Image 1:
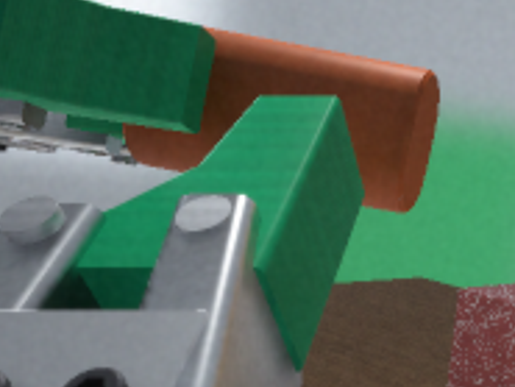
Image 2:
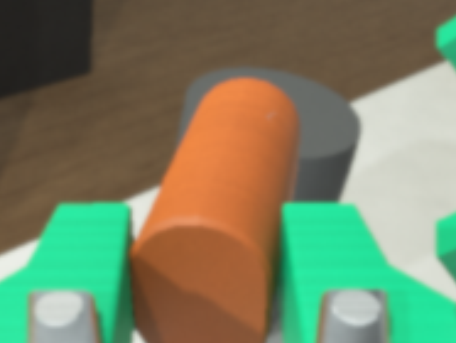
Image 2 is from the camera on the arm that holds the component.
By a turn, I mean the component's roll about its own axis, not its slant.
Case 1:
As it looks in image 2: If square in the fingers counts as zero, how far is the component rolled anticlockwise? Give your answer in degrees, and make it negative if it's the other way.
0
